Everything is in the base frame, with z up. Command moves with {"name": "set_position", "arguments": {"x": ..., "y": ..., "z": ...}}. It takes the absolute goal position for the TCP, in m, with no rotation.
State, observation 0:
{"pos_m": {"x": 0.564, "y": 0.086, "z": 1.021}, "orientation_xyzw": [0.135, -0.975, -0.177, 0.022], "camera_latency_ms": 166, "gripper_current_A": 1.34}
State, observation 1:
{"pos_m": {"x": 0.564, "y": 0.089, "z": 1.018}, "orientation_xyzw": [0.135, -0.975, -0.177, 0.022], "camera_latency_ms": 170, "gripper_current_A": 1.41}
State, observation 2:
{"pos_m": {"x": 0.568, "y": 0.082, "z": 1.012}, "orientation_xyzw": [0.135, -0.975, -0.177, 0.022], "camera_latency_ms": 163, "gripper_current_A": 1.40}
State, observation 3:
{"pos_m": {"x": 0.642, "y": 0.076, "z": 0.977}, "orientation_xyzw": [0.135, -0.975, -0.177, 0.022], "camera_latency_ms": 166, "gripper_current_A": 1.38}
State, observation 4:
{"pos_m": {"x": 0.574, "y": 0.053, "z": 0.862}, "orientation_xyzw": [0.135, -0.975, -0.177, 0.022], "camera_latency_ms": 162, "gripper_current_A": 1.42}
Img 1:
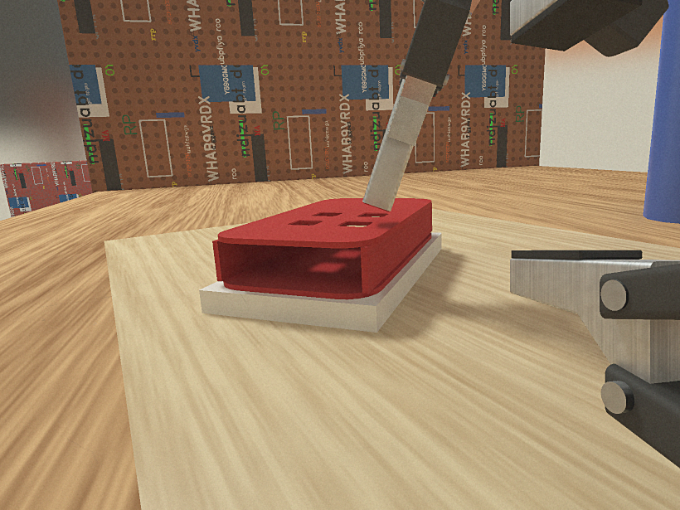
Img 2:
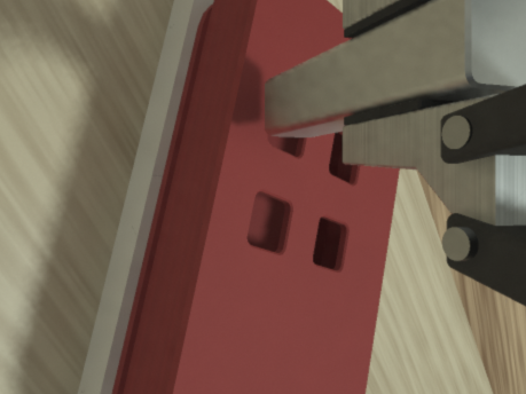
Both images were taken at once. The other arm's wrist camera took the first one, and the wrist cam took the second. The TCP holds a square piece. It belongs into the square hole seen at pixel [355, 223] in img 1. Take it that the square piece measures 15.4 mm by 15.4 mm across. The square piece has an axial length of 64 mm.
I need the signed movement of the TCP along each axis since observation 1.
{"x": 0.010, "y": -0.036, "z": -0.156}
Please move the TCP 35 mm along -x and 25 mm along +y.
{"name": "set_position", "arguments": {"x": 0.539, "y": 0.078, "z": 0.862}}
